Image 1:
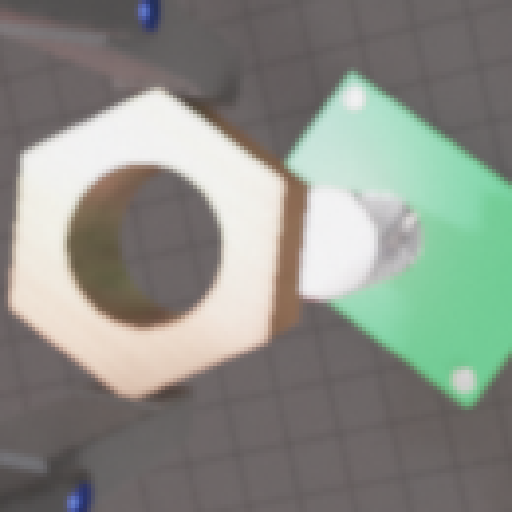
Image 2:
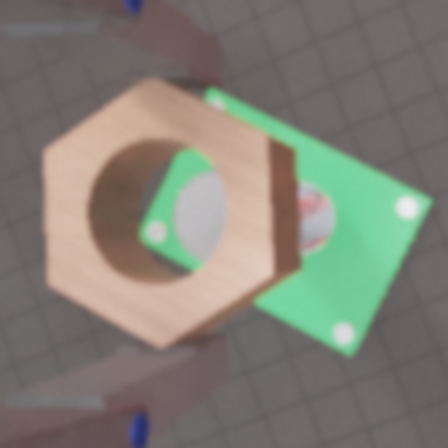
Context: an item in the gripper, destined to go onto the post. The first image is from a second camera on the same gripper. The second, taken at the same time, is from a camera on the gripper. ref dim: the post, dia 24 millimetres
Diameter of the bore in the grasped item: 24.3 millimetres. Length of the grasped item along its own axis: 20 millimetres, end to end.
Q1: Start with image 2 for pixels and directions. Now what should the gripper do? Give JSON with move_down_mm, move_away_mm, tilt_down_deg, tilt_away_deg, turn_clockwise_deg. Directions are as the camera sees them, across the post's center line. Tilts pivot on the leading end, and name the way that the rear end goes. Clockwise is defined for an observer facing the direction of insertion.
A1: {"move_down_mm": 0.5, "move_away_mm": 12.1, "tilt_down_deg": 1, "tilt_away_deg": 0, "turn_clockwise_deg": 0}
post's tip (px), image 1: [322, 243]
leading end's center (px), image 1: [191, 239]
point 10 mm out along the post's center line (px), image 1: [311, 244]
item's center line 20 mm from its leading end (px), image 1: [144, 245]
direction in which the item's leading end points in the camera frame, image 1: [0.15, -0.03, 0.99]
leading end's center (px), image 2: [200, 214]
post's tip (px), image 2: [217, 217]
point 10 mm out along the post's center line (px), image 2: [202, 216]
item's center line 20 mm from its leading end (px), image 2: [156, 211]
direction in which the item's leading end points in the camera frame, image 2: [0.17, 0.04, 0.98]
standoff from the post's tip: 0.0452 m
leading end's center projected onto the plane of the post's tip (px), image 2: [266, 215]
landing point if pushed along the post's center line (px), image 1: [265, 235]
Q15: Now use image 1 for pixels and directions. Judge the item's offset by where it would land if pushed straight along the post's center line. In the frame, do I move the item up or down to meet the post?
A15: down
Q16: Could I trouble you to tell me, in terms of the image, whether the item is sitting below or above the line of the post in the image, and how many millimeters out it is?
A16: Above, 1.6 mm
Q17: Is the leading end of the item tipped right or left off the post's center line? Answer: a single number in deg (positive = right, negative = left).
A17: 0
